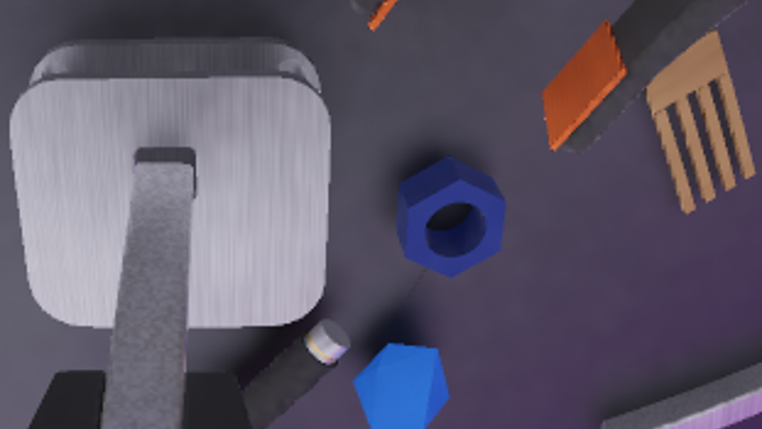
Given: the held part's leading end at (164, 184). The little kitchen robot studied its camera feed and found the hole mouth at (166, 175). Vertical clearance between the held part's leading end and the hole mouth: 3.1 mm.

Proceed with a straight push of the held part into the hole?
No. Swing the held part's rear end 7° toward the camera, pivoting on its tip. Twist it 3° counterclockwise, as seen from its rear end. Then push it straight in.

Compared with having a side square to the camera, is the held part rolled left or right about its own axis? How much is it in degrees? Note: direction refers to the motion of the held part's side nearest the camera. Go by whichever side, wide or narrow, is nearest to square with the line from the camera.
left, 4°

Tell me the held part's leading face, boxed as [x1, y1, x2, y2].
[139, 163, 189, 205]

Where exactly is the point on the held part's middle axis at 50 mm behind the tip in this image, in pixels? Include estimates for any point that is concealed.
(145, 416)

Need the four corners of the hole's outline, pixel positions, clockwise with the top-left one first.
(134, 148), (195, 148), (197, 201), (137, 202)

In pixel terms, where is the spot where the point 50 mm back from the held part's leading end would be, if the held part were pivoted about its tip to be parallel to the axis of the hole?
(141, 383)

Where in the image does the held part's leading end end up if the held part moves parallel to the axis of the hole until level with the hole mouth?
(165, 176)
